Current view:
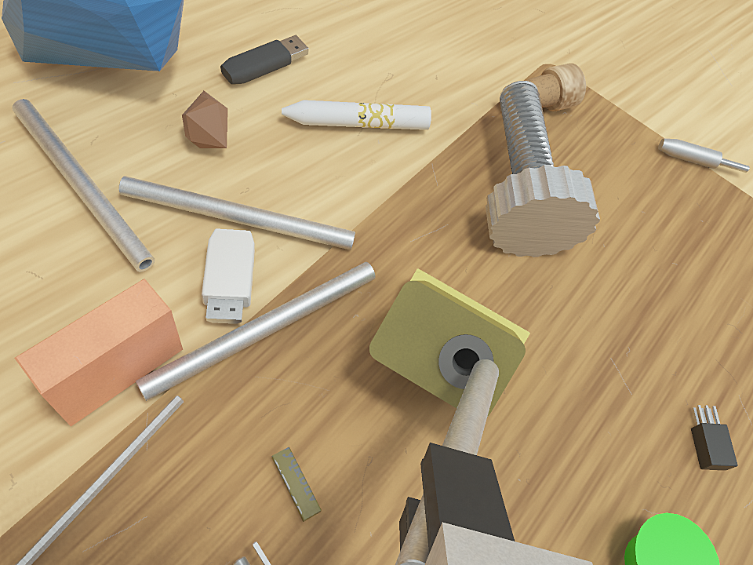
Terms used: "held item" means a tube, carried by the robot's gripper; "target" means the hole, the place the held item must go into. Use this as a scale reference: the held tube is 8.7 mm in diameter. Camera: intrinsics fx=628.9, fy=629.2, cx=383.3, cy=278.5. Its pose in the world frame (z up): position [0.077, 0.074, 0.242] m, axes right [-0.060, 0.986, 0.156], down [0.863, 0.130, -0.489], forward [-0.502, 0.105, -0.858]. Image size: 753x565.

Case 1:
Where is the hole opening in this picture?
[466, 362]
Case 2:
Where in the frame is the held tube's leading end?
[485, 371]
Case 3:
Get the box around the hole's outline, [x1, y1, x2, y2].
[452, 348, 479, 375]
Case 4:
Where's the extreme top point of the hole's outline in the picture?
[466, 348]
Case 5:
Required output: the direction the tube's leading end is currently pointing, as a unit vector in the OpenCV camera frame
[0.27, -0.21, 0.94]
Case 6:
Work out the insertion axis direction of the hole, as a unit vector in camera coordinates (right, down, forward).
[0.15, 0.00, 0.99]
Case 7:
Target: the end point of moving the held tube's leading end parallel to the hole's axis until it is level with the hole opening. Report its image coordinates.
[485, 368]
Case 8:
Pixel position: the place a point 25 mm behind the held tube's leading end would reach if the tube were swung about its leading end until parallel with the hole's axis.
[486, 384]
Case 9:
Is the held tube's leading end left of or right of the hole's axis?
Right
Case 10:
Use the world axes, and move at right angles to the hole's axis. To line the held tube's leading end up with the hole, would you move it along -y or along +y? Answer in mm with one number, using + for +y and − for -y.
-7
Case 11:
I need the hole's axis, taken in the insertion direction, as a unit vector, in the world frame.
[-0.50, 0.25, -0.83]
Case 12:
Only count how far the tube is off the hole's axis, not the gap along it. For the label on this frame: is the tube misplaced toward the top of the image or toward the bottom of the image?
Bottom
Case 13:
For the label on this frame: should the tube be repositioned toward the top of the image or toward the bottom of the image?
Top
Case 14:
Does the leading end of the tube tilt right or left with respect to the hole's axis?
Right
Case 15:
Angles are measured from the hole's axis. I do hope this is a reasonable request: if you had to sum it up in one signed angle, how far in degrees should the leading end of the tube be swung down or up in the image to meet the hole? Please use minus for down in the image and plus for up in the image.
-12.2°
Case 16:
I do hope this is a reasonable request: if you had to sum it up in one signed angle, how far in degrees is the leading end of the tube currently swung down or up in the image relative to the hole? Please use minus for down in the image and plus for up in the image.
+12.2°
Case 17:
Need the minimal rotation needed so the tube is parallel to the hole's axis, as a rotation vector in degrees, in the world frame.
[-7, -13, 0]
